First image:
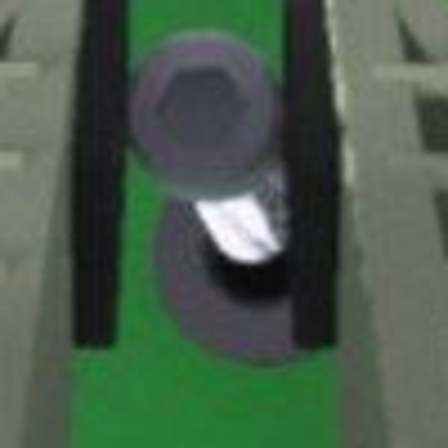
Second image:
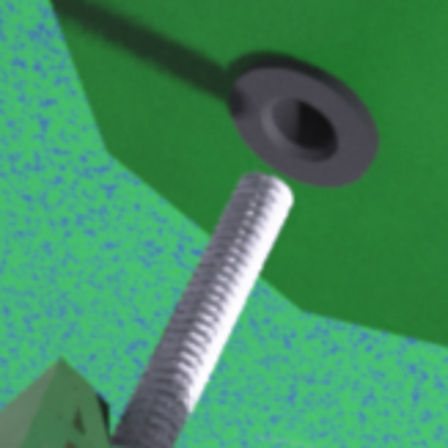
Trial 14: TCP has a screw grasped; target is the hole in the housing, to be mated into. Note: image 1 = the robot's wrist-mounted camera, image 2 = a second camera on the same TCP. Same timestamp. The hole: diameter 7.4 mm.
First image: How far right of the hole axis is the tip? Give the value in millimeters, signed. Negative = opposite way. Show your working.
Tip at (253, 219), hole at (263, 251)
Gap along the axis ≈ 8.6 mm
Pushed straight in, it lands at (254, 249)
Its miss has a component of 8.5 px left
Scale that way ≈ 13.34 px/mm
Offset = 8.5 / 13.34 = 0.6 mm
Answer: -0.6

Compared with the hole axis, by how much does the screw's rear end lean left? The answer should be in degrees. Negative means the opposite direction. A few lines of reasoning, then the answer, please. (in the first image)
Tip at (253, 219)
30 mm back along its center line: (219, 147)
If it were straight, that would be at (246, 92)
The difference has a component of 27.6 px left
At about 16.33 px/mm, that's 27.6 / 16.33 = 1.7 mm
Its rear end leans asin(1.7 / 30) = 3° that way, so its tip points right
Answer: 3

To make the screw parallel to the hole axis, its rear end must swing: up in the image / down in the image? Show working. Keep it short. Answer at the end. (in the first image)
Tip at (253, 219)
30 mm back along its center line: (219, 147)
If it were straight, that would be at (246, 92)
The difference has a component of 53.6 px down in the image
At about 15.6 px/mm, that's 53.6 / 15.6 = 3.4 mm
Its rear end leans asin(3.4 / 30) = 7° that way, so its tip points up in the image
Answer: up

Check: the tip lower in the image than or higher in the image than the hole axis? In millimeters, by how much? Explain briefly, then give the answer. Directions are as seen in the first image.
Tip at (253, 219), hole at (263, 251)
Gap along the axis ≈ 8.6 mm
Pushed straight in, it lands at (254, 249)
Its miss has a component of 2.2 px up in the image
Scale that way ≈ 12.96 px/mm
Offset = 2.2 / 12.96 = 0.2 mm
Answer: higher, 0.2 mm

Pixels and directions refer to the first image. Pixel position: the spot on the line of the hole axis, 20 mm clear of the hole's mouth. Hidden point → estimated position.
(260, 178)

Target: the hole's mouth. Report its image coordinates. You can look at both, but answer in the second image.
(299, 129)

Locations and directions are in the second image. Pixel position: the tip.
(265, 191)

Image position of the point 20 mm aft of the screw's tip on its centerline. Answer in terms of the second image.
(195, 334)

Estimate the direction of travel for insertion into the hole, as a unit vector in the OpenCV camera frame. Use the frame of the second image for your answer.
[0.50, -0.77, 0.39]

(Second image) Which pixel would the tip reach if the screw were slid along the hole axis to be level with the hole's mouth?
(302, 134)
